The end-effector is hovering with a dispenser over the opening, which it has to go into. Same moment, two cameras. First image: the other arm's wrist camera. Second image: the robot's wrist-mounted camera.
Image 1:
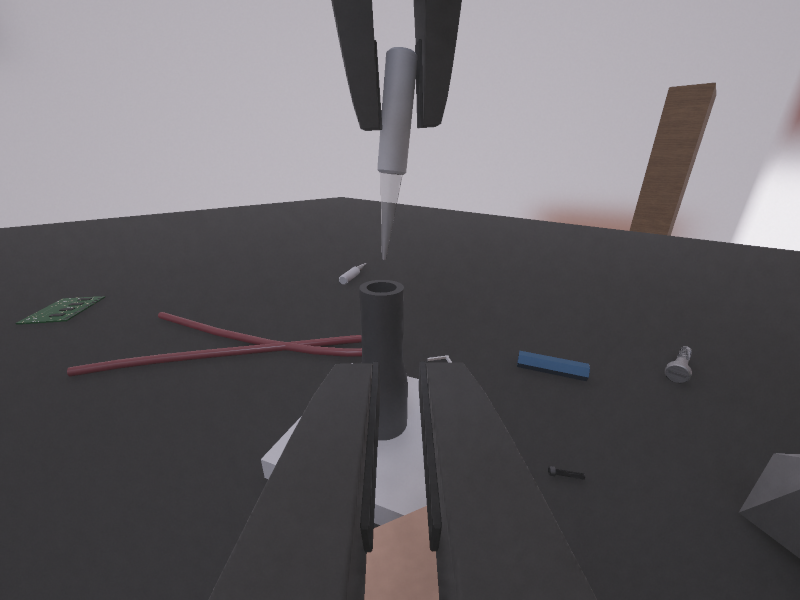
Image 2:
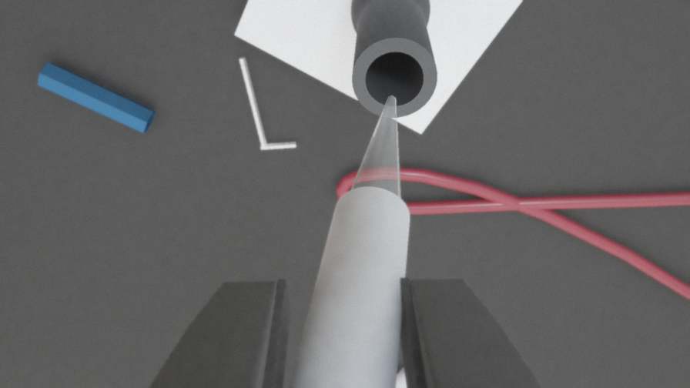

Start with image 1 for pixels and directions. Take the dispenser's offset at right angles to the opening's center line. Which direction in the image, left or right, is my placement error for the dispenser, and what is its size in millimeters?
Right, 1.2 mm
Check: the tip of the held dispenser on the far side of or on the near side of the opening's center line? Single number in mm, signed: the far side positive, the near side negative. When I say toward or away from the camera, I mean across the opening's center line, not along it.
-1.6
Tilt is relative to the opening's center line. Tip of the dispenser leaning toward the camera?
Yes
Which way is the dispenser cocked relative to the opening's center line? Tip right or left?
Left
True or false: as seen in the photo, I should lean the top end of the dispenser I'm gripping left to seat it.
True
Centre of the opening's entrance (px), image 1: (381, 287)
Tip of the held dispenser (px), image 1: (383, 259)
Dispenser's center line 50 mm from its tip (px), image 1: (394, 139)
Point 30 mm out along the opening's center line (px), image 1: (380, 223)
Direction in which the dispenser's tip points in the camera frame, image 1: [-0.10, 0.94, 0.31]
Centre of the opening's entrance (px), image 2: (394, 79)
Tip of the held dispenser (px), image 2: (391, 99)
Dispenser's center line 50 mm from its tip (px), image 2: (362, 273)
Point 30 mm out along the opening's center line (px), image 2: (398, 143)
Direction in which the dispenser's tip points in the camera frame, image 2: [0.16, -0.64, 0.75]
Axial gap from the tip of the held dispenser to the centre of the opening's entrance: 14.1 mm
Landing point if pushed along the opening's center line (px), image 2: (390, 73)
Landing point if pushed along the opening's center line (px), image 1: (384, 288)
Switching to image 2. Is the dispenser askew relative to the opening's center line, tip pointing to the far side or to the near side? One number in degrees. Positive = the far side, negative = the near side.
-3
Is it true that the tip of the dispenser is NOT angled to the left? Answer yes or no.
yes
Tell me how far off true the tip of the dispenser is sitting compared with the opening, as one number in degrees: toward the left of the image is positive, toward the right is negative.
-6°
